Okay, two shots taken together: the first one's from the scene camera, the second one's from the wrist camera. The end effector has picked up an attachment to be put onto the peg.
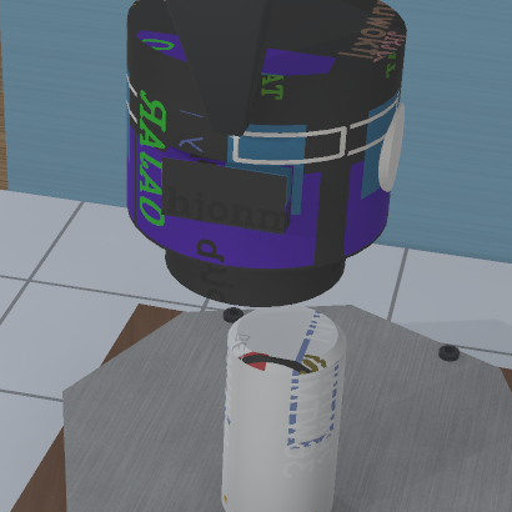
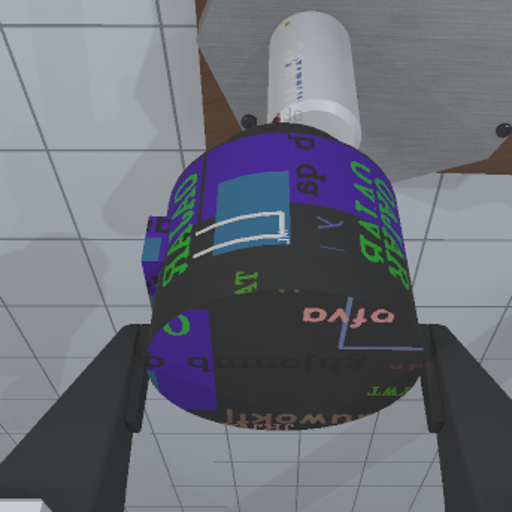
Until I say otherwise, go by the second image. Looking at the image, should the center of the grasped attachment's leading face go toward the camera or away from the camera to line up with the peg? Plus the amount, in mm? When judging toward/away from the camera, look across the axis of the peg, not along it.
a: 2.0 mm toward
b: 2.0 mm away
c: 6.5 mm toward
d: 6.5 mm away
d

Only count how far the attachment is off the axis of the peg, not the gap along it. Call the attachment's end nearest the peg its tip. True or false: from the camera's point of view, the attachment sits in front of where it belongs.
True

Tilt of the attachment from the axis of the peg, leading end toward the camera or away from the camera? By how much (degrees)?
0°

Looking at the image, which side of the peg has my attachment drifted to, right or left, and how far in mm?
Left, 8.3 mm
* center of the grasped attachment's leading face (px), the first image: (255, 259)
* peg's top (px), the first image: (287, 331)
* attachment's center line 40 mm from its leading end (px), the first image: (264, 75)
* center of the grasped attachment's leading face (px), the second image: (282, 182)
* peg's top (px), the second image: (314, 143)
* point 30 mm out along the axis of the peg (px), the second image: (318, 225)
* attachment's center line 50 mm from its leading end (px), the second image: (284, 366)
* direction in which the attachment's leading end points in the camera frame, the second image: [-0.01, -0.77, 0.64]
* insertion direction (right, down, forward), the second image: [0.00, -0.77, 0.64]
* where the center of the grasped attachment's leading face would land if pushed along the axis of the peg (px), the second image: (282, 125)
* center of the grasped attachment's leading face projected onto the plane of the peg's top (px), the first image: (250, 349)
